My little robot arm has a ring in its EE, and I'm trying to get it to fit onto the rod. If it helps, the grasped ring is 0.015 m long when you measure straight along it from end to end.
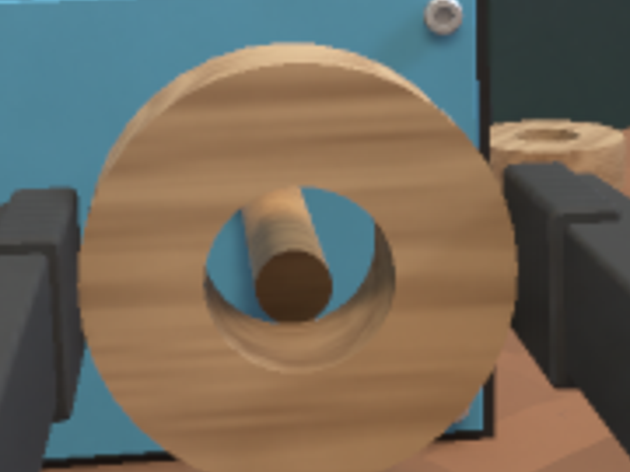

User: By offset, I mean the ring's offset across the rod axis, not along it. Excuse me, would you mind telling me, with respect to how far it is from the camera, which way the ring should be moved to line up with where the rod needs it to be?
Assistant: Farther from the camera

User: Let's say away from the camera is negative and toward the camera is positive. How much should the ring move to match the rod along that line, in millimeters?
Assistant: -6 mm
